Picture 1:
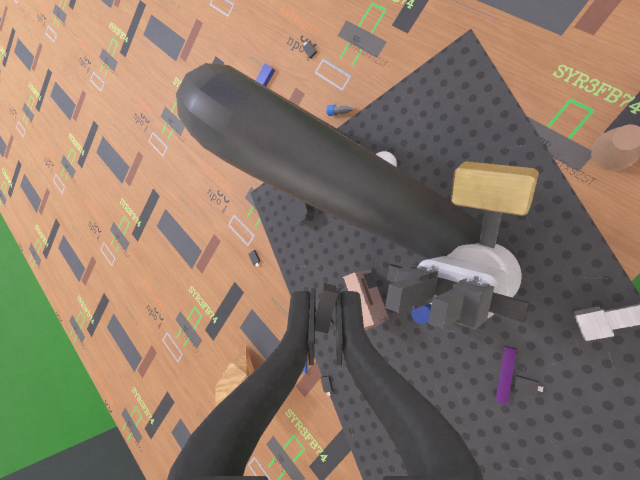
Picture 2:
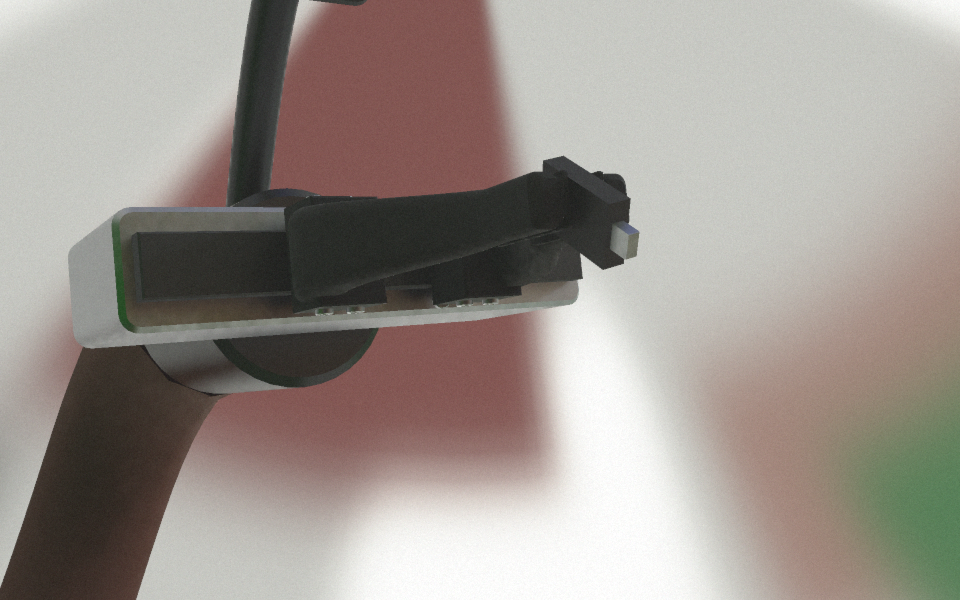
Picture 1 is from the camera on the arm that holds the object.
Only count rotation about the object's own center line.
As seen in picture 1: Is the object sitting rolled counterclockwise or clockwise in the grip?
Clockwise

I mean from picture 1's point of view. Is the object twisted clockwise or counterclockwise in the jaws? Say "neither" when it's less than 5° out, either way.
Clockwise

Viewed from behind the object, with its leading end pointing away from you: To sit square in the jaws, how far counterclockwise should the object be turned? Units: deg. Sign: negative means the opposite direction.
14

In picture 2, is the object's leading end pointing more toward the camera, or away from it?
Toward
